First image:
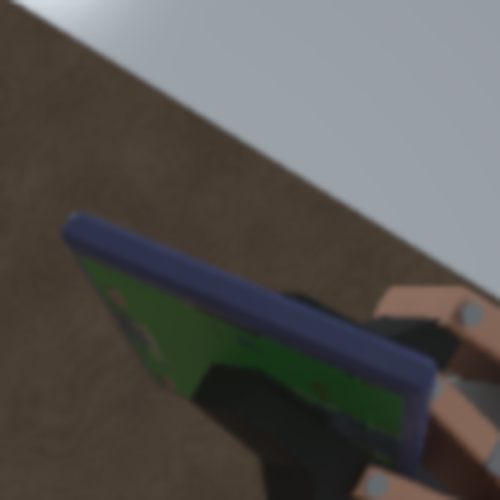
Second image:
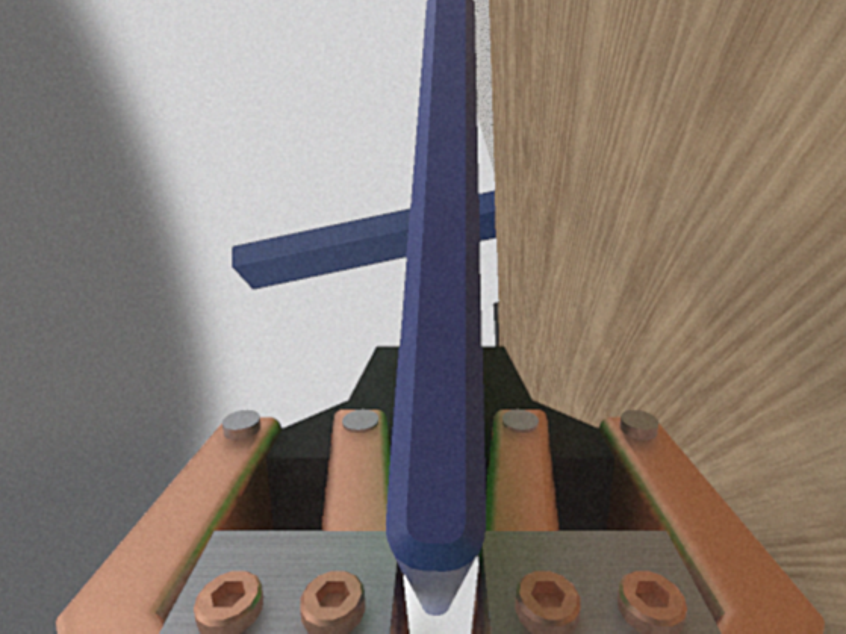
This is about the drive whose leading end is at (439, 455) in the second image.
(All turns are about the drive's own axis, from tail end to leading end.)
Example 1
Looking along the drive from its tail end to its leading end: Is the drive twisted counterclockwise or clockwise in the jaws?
clockwise
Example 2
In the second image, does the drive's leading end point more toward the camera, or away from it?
away
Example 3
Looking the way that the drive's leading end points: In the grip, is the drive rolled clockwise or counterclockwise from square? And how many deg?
clockwise, 2°
